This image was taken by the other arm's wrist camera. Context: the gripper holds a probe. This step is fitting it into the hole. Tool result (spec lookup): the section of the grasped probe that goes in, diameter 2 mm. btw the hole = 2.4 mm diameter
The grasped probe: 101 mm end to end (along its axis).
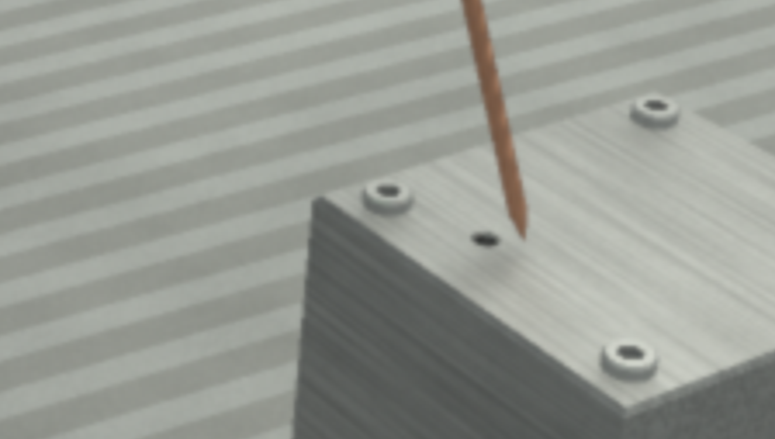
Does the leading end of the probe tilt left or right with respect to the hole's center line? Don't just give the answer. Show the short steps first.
Leading end at (524, 240)
20 mm back along its center line: (483, 56)
If it were straight, that would be at (549, 63)
The difference has a component of 65.9 px left
At about 10.45 px/mm, that's 65.9 / 10.45 = 6.3 mm
Its rear end leans asin(6.3 / 20) = 18° that way, so its leading end points right
So: right
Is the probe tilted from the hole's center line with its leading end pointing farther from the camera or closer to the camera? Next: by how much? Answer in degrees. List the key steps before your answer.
If it were straight, the probe would be seen about 60° from end-on
It's seen about 68° from end-on
Its rear end leans 68 - 60 = 8° farther from the camera, so its leading end points closer to the camera
So: closer, 8°
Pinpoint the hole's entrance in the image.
(485, 239)
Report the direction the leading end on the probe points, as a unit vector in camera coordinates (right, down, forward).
[0.28, 0.90, 0.33]
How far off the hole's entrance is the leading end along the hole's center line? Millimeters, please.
0.8 mm
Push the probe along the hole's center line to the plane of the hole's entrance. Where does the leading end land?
(523, 246)
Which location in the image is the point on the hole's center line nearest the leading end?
(486, 232)
